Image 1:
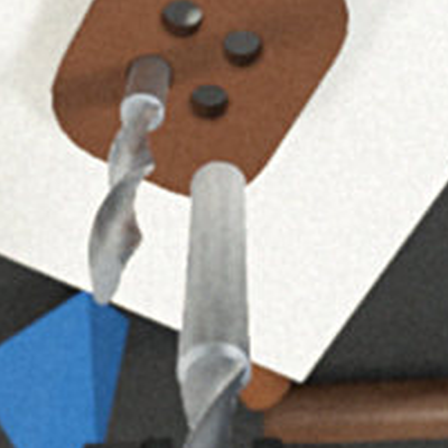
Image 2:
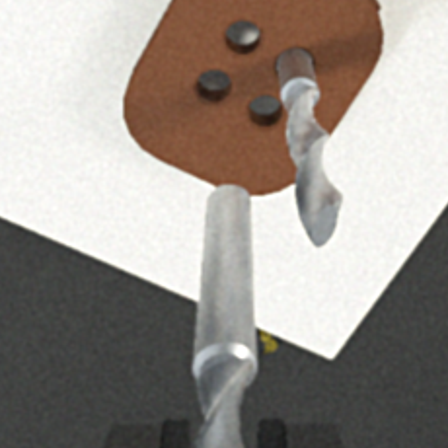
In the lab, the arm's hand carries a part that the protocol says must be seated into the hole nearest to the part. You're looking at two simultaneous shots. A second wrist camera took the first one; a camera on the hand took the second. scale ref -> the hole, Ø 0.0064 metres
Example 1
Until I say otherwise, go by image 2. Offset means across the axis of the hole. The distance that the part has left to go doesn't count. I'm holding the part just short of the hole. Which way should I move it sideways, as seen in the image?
Left.

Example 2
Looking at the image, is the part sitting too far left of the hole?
No

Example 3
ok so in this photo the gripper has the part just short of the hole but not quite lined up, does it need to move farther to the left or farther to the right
farther to the left
